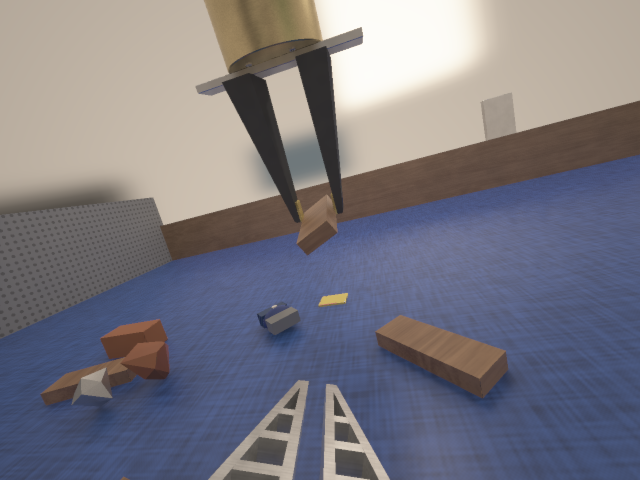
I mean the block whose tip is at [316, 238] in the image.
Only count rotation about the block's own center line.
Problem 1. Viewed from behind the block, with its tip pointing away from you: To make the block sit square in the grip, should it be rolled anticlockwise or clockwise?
anticlockwise
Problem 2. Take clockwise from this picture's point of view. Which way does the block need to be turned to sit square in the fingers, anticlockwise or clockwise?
clockwise
